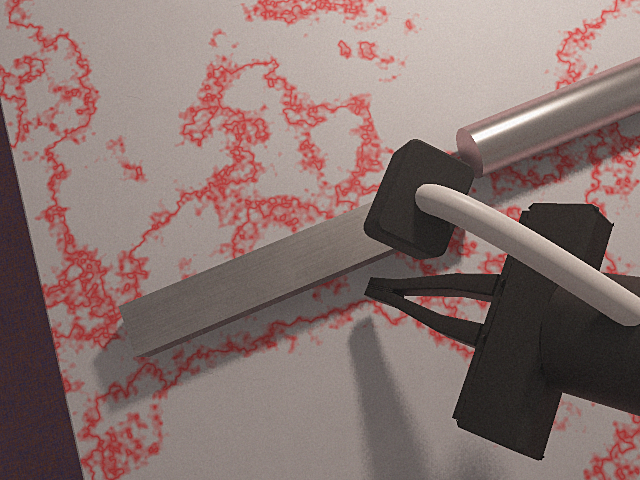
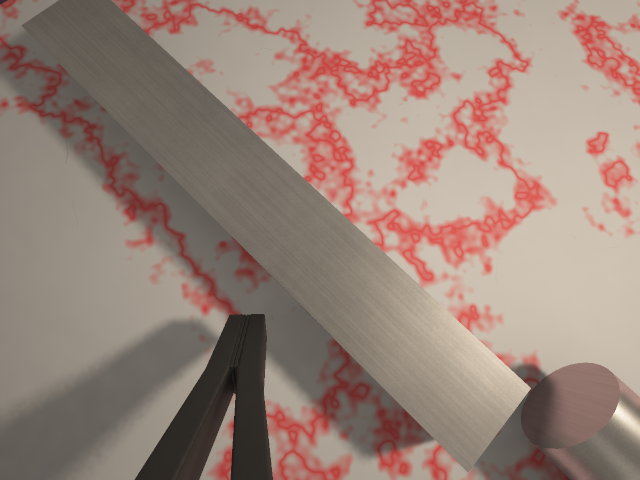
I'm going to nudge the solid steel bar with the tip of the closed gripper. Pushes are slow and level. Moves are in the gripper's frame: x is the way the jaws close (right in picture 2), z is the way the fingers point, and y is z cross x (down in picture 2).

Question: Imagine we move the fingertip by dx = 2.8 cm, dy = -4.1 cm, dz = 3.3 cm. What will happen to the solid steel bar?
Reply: It slides, and turns counterclockwise by about 15° (seen from above).

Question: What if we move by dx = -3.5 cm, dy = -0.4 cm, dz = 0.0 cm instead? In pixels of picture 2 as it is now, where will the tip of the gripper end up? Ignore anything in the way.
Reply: (159, 320)

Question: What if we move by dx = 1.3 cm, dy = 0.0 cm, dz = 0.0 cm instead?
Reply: (281, 326)
